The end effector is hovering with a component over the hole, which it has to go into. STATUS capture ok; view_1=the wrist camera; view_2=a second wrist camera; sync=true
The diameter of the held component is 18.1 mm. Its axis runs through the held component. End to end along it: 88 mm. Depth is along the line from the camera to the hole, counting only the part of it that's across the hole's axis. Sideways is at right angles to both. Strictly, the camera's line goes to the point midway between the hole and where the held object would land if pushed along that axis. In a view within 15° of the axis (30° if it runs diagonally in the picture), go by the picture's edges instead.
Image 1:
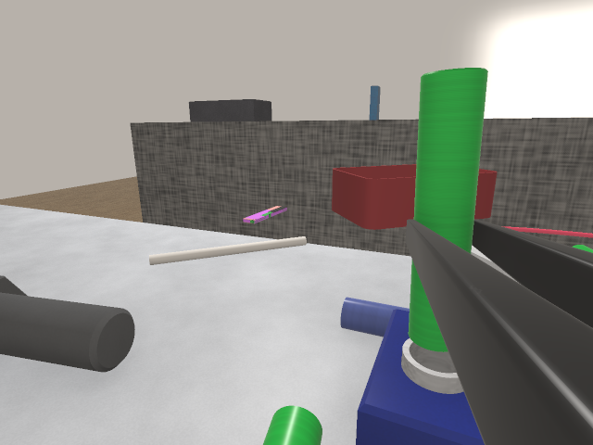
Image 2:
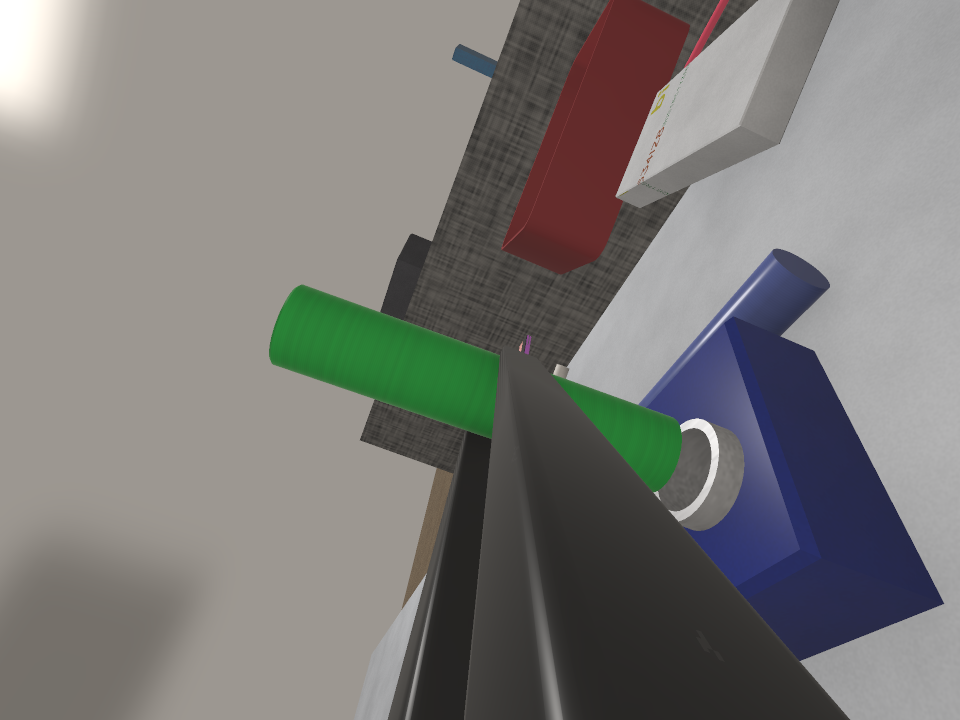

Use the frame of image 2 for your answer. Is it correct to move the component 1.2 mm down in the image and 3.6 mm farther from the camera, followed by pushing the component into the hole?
No. That move goes the wrong way. Move the component 1.2 mm down in the image and 3.6 mm closer to the camera. Then guide it straight in.
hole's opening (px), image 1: [437, 354]
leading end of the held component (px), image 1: [434, 336]
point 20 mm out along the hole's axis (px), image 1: [444, 302]
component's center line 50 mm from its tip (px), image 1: [444, 198]
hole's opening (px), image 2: [682, 468]
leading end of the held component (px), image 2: [658, 454]
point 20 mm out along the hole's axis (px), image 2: [602, 438]
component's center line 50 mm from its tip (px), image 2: [453, 382]
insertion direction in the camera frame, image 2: [0.92, 0.36, 0.13]
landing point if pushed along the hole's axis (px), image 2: [676, 460]
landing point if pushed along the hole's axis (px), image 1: [433, 347]
